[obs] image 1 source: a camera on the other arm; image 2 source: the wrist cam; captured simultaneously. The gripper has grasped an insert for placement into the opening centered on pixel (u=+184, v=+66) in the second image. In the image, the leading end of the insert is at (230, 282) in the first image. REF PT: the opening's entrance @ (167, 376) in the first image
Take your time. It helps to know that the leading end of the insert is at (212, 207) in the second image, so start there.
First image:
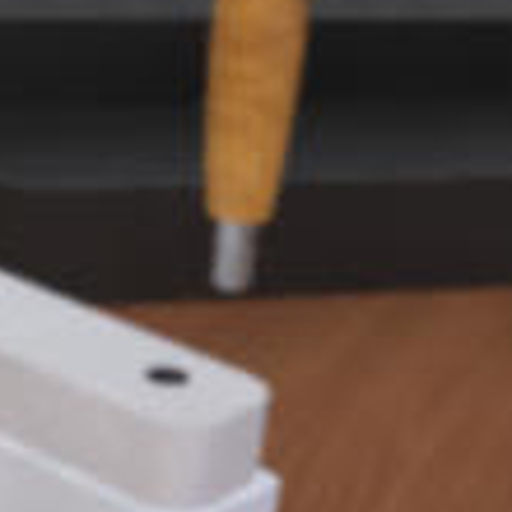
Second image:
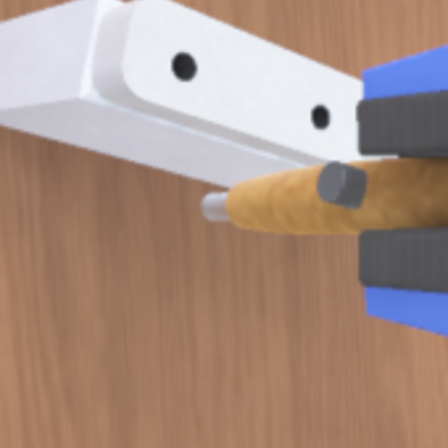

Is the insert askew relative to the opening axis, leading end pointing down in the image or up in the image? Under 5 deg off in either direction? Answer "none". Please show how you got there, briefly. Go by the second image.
Leading end at (212, 207)
50 mm back along its center line: (412, 193)
If it were straight, that would be at (413, 207)
The difference has a component of 13.9 px up in the image
At about 7.0 px/mm, that's 13.9 / 7.0 = 2.0 mm
Its back end leans asin(2.0 / 50) = 2° that way, so its leading end points down in the image
Answer: none
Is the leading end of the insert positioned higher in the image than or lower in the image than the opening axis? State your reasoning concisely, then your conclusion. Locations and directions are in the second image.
Leading end at (212, 207), opening at (184, 66)
Gap along the axis ≈ 3.1 mm
Pushed straight in, it lands at (202, 207)
Its miss has a component of 141.3 px down in the image
Scale that way ≈ 5.68 px/mm
Offset = 141.3 / 5.68 = 24.9 mm
Answer: lower
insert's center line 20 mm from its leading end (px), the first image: (246, 136)
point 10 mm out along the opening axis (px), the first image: (176, 298)
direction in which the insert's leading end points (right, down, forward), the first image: [-0.04, 0.90, 0.42]
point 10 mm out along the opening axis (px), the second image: (217, 61)
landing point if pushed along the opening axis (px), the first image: (227, 304)
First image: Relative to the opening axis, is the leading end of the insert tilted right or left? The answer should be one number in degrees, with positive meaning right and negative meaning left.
1
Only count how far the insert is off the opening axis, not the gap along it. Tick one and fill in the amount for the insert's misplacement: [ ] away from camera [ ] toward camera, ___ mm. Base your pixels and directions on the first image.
Away from camera, 24.1 mm
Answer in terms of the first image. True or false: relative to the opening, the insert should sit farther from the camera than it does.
False
